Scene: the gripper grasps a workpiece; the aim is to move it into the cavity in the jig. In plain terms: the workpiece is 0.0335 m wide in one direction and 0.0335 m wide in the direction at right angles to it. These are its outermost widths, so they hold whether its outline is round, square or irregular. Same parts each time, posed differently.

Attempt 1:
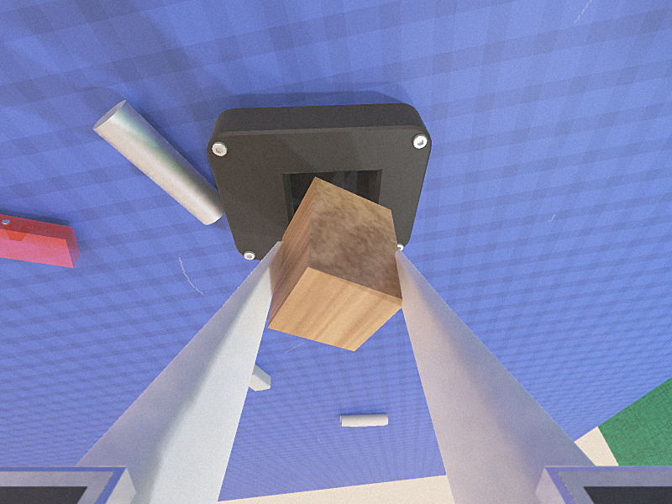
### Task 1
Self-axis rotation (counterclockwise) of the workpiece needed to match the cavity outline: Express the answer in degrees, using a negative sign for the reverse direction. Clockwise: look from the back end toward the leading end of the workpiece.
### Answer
+27.2
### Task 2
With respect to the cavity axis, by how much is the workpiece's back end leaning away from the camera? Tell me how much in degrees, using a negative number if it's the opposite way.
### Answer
-3.9
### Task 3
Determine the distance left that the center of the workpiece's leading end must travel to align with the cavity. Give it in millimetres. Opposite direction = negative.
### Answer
0
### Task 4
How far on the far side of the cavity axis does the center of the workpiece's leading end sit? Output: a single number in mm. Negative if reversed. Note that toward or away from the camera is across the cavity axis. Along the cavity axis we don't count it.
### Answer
+3

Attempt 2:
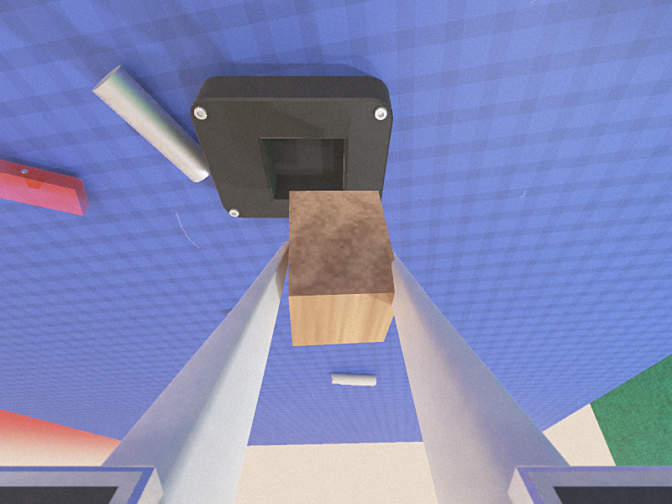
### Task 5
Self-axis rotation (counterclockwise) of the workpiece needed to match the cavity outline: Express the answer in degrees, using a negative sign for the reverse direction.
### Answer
+3.6
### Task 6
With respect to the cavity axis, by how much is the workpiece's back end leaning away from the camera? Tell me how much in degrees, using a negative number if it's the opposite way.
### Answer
-2.1
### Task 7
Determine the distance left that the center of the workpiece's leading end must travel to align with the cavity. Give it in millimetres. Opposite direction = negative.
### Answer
+12

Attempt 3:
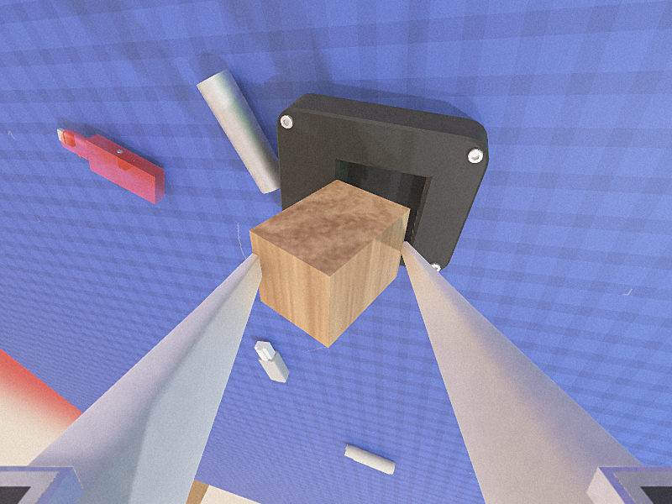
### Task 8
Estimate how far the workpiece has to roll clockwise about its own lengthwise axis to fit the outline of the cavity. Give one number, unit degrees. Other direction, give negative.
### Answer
+2.9
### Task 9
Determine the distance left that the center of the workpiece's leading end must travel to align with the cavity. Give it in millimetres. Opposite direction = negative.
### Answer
0
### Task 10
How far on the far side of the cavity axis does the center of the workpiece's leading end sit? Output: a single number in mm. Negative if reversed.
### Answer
+4

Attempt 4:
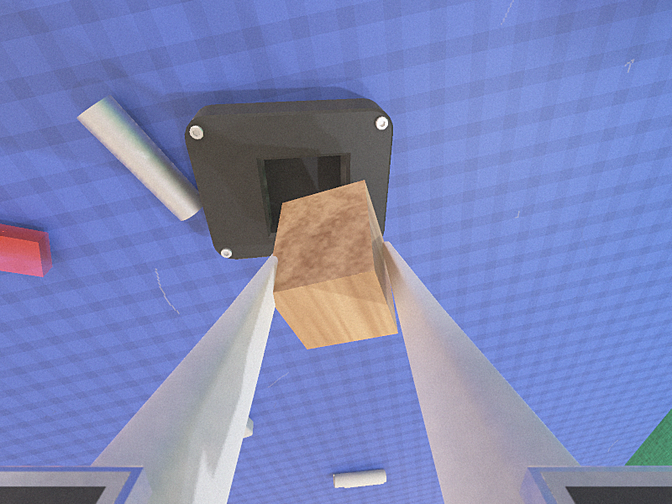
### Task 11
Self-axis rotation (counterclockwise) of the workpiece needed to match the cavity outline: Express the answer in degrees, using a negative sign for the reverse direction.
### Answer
-18.4
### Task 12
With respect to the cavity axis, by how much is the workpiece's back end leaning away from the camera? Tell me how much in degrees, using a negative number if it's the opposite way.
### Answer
+7.2
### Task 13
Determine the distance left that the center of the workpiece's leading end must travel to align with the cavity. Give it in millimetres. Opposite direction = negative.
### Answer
+10
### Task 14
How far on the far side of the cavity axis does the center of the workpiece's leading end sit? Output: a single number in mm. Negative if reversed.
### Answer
+7
